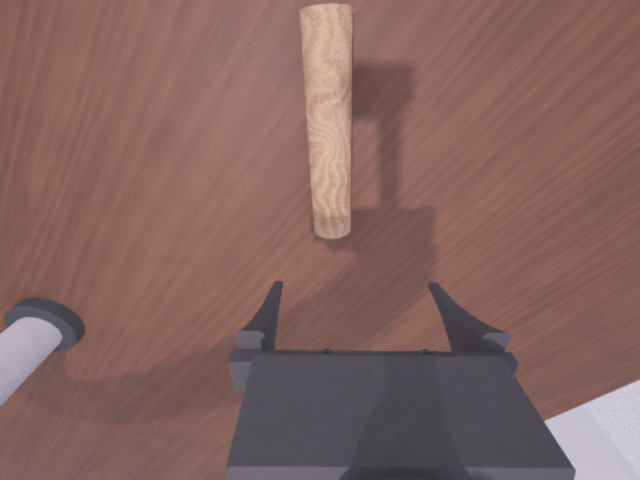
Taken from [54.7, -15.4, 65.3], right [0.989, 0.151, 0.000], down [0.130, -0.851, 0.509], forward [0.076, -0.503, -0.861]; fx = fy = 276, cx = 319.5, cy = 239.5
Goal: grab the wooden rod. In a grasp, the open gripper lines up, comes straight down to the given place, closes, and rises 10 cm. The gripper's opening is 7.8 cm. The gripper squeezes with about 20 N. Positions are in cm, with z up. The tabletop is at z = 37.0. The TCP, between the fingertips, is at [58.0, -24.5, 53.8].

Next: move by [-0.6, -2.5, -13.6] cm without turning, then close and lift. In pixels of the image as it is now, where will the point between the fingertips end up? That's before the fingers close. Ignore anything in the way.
[329, 215]

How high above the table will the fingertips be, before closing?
3.2 cm

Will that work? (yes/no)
no

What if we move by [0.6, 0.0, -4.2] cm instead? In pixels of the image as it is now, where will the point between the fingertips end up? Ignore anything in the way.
[357, 244]

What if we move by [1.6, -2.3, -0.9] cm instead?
[371, 306]

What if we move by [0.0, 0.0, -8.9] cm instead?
[343, 213]

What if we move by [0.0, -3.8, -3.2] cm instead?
[338, 296]

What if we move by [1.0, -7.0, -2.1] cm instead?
[345, 340]

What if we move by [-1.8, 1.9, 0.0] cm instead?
[328, 250]

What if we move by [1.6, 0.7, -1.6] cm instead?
[382, 259]

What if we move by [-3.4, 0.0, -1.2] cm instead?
[294, 263]
